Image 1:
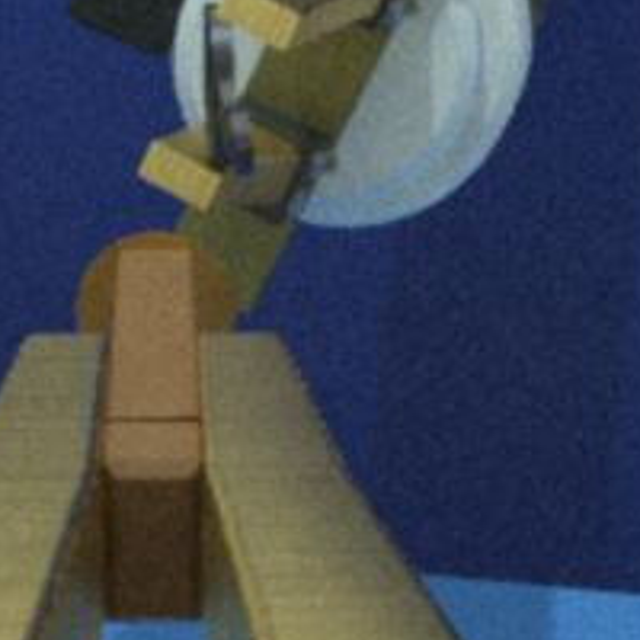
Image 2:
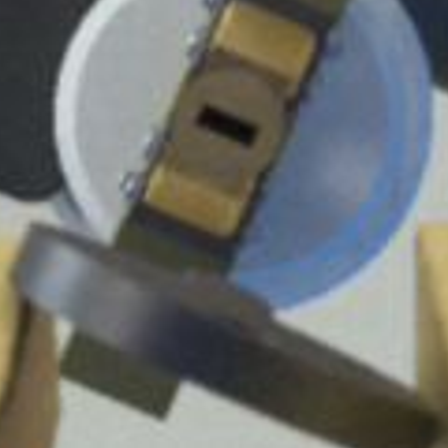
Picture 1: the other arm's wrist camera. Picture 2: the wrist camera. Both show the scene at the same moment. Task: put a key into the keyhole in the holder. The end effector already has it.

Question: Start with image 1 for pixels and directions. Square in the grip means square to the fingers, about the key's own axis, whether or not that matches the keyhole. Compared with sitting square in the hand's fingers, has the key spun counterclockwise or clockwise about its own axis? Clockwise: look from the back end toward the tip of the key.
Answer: clockwise
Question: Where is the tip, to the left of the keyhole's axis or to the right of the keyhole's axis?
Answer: right
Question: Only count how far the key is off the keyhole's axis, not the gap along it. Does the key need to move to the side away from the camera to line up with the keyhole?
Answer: No
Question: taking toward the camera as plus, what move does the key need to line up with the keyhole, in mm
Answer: +5.7 mm
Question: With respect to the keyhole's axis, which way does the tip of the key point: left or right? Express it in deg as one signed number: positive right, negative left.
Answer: 2
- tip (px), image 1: (246, 155)
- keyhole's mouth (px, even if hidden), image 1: (155, 309)
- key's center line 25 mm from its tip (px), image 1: (229, 111)
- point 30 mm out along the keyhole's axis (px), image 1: (157, 205)
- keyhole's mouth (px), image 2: (227, 125)
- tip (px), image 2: (221, 291)
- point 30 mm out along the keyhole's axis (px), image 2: (224, 129)
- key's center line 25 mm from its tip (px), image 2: (224, 316)
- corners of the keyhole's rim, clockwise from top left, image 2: (203, 101), (261, 126), (251, 149), (193, 124)
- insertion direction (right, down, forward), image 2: [-0.03, 0.01, 1.00]
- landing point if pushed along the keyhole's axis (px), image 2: (228, 229)
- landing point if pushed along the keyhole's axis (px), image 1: (290, 365)
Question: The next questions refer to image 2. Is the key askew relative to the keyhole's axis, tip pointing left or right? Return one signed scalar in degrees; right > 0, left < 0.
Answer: -1
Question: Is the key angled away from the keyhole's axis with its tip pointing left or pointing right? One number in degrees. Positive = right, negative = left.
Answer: -1
